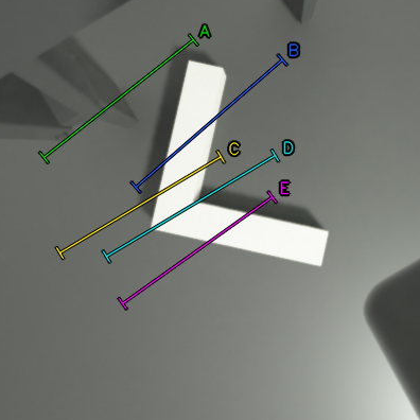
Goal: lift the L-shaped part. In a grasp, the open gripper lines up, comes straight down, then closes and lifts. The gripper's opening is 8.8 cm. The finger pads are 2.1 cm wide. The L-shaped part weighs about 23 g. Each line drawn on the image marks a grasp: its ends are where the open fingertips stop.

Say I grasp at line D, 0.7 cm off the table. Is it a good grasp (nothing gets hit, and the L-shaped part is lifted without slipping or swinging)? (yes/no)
yes
